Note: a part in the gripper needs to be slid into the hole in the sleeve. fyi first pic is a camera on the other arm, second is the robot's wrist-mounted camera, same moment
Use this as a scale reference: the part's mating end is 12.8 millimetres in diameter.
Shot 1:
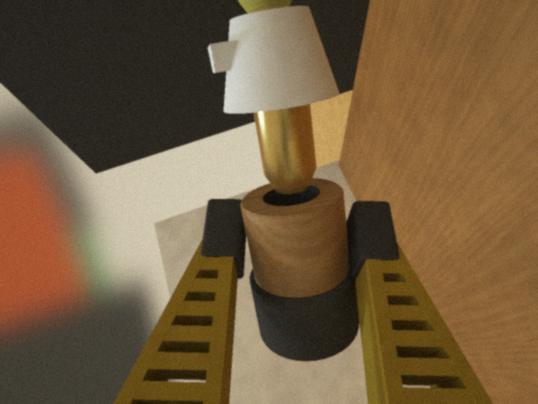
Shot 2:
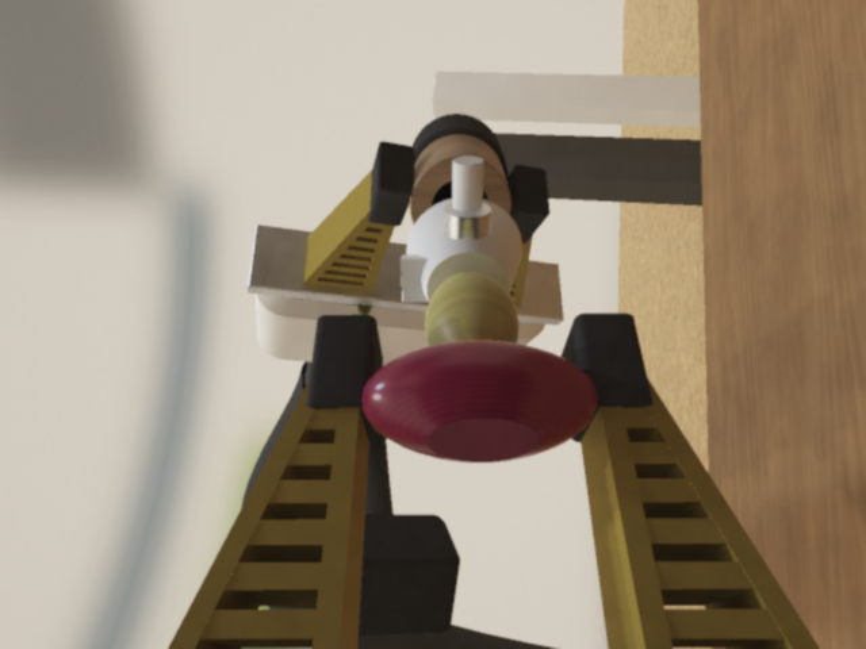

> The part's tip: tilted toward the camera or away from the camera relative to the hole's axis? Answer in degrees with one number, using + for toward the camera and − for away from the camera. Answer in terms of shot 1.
0.0
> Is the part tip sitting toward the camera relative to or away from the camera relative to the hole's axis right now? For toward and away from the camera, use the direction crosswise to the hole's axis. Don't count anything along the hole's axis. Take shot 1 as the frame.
Toward
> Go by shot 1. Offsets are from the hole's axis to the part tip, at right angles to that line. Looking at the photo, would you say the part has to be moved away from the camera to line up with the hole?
Yes
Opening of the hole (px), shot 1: (291, 194)
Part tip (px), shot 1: (292, 187)
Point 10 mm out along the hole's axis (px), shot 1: (285, 155)
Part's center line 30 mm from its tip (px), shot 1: (274, 55)
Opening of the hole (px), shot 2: (460, 207)
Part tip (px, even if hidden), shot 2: (461, 218)
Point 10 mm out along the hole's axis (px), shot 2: (461, 222)
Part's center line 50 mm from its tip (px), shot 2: (471, 323)
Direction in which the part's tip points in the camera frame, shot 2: [0.00, -0.53, 0.85]
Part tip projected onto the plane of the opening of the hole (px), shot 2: (460, 214)
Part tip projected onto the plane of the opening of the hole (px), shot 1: (293, 196)
